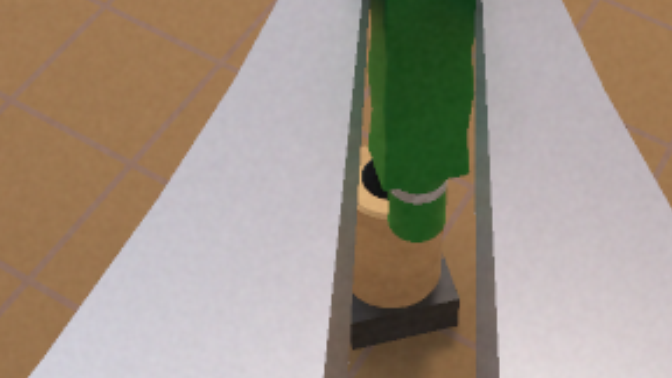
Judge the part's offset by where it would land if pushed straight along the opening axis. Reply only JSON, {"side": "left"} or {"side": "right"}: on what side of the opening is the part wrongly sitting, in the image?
{"side": "right"}

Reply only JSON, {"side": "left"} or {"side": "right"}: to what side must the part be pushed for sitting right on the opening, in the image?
{"side": "left"}

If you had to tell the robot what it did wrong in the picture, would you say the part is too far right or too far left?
I'd say it's too far right.

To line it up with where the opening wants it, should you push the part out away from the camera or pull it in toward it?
Push out

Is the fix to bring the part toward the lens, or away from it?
Away from the lens, 8.4 mm.

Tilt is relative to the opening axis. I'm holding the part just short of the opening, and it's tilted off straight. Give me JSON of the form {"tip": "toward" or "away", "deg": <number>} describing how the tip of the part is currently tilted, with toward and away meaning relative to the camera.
{"tip": "toward", "deg": 2}

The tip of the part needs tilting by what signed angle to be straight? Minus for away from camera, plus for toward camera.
-2°

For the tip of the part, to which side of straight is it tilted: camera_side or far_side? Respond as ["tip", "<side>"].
["tip", "camera_side"]
